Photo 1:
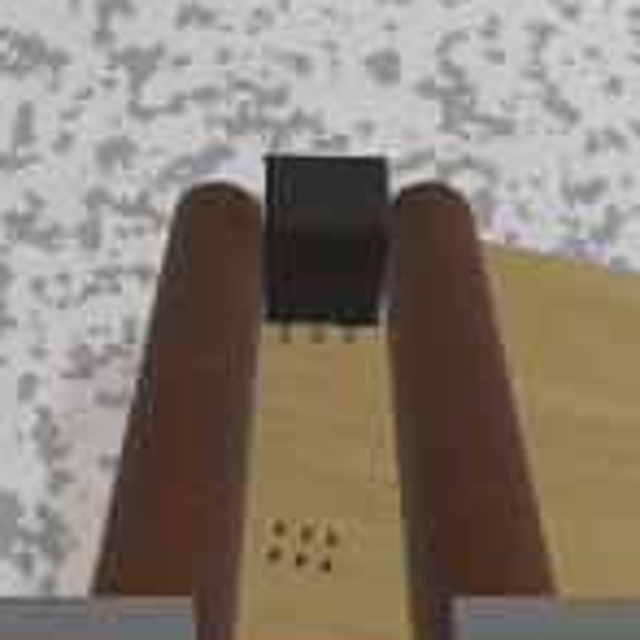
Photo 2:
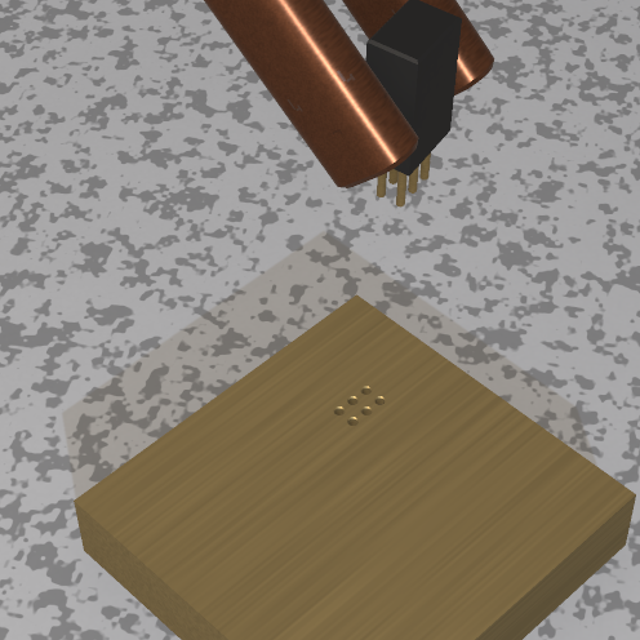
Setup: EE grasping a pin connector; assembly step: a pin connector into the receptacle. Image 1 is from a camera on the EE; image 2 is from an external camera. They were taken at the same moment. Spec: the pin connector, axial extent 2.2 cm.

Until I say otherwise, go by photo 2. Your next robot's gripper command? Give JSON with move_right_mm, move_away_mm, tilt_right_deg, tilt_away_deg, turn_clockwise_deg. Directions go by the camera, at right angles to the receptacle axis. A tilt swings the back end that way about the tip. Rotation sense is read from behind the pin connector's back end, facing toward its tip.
{"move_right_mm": -4.7, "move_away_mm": 4.0, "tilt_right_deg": -2, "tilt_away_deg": 2, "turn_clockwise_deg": 12}
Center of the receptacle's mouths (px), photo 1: x=301, y=547
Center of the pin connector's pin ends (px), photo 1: x=317, y=323
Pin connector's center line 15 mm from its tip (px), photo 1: x=323, y=239
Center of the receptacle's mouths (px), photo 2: x=359, y=405
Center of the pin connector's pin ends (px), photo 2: x=402, y=185
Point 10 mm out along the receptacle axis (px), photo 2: x=360, y=355
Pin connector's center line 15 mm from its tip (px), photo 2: x=410, y=83
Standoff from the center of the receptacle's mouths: 43.1 mm
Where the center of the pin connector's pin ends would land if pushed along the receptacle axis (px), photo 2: x=394, y=429
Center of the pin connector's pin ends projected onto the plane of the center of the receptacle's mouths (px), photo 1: x=311, y=484
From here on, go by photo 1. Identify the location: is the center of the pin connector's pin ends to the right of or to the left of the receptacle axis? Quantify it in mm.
0.8 mm right
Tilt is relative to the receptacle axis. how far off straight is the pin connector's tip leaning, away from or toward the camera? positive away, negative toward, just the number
-2.7°
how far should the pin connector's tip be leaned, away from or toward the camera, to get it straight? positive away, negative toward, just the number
+2.7°
